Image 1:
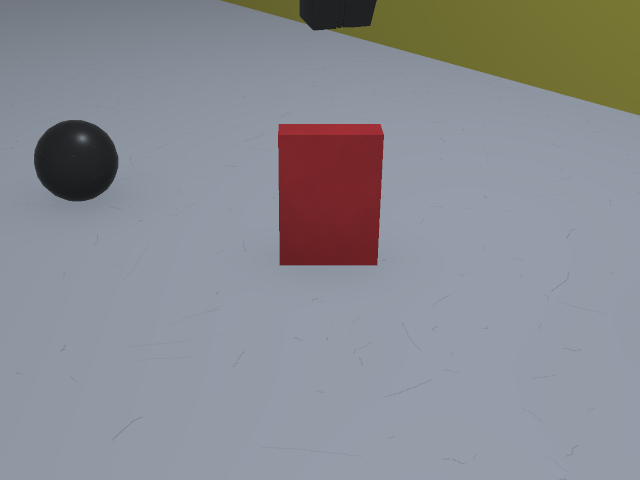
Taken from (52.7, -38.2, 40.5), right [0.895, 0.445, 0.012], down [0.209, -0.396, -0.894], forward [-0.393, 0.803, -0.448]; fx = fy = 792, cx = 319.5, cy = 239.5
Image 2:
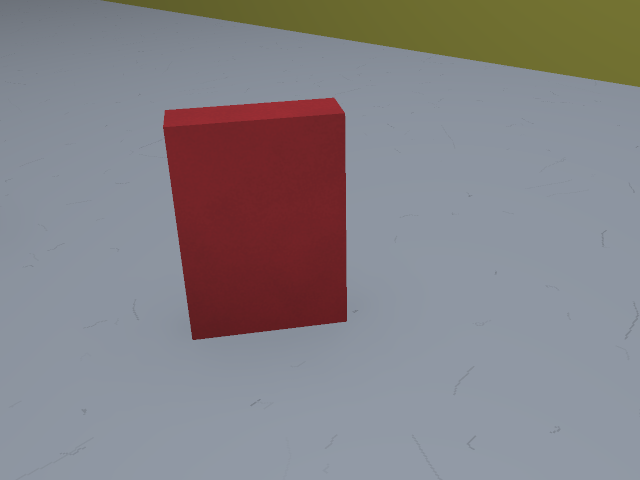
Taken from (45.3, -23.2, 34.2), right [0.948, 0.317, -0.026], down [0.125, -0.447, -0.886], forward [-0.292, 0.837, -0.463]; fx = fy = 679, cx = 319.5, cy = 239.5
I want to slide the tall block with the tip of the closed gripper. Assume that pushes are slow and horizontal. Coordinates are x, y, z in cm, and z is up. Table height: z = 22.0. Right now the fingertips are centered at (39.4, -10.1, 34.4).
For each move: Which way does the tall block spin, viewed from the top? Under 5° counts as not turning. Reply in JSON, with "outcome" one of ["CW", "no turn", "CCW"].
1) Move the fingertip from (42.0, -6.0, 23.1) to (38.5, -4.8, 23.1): {"outcome": "CCW"}
